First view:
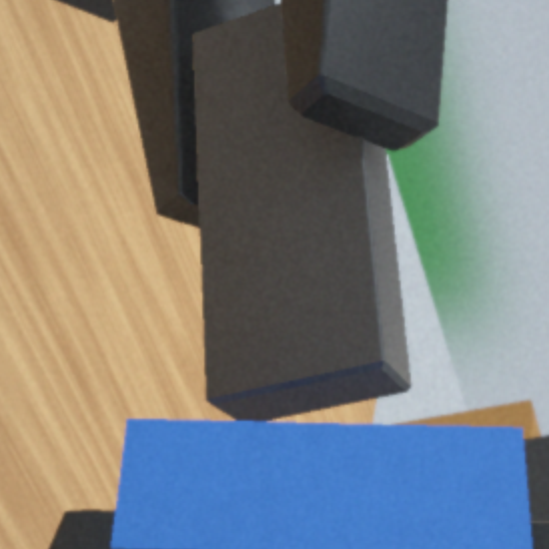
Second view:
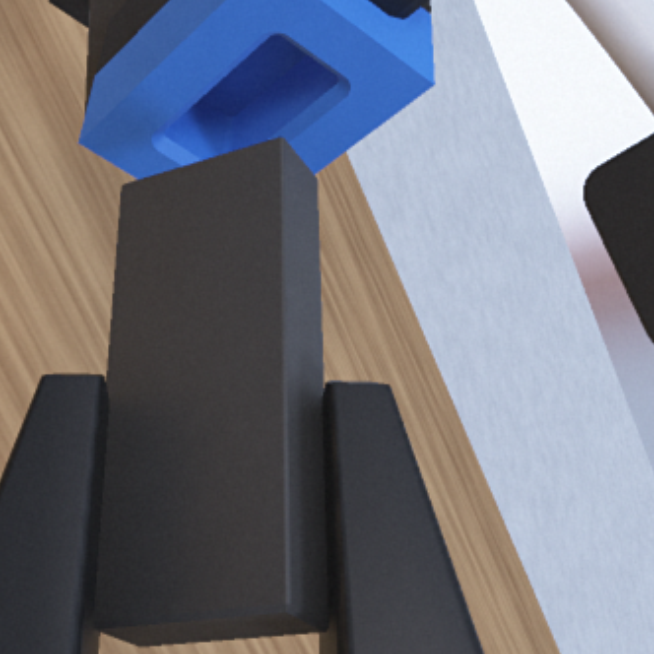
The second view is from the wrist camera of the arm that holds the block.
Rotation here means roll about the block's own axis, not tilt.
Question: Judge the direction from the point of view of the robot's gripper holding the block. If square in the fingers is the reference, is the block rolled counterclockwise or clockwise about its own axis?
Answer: Counterclockwise
